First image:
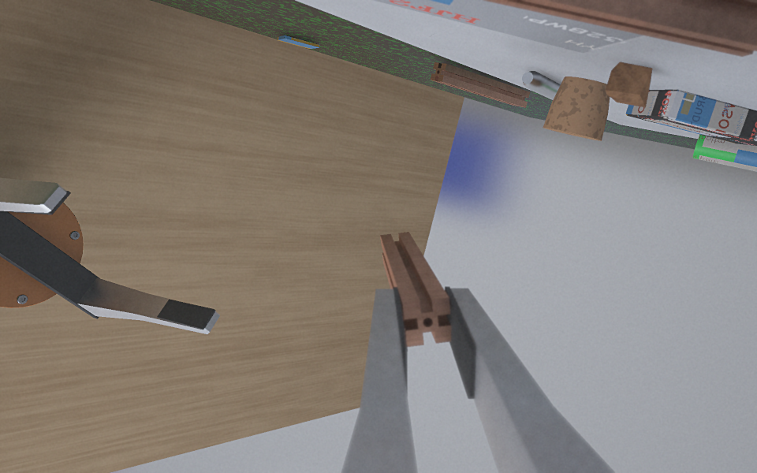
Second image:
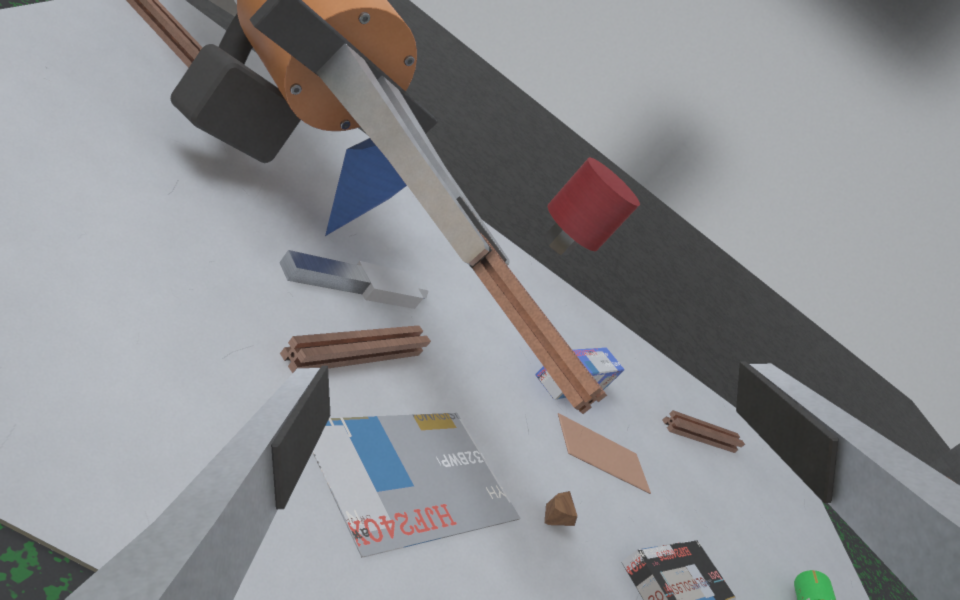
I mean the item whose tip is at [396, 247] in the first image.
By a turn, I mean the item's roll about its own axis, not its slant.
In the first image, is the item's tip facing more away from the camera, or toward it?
Away
